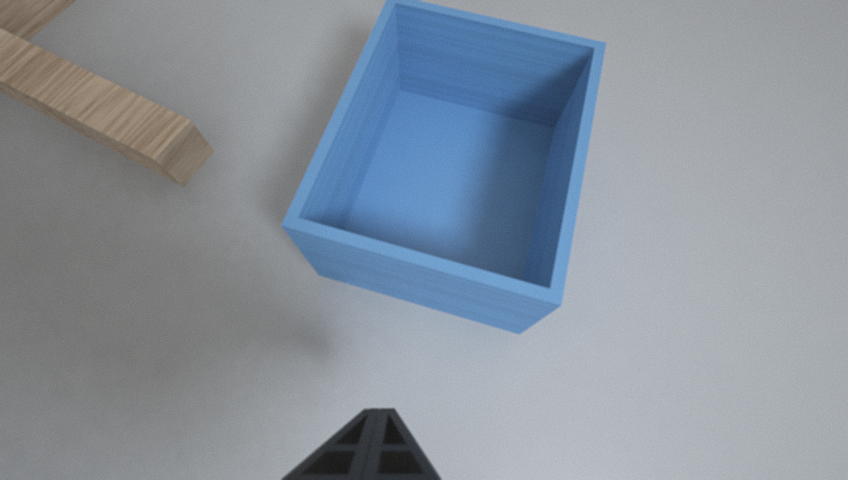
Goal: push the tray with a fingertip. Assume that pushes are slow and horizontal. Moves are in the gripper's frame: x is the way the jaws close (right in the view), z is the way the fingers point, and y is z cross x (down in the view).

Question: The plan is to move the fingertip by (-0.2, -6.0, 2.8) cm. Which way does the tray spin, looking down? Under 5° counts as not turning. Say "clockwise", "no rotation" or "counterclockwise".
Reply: clockwise

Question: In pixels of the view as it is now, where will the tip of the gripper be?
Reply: (381, 209)

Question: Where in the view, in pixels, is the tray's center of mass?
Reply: (453, 172)

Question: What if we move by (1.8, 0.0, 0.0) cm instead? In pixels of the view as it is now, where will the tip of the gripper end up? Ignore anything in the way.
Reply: (446, 429)

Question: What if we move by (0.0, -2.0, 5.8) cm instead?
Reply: (392, 310)
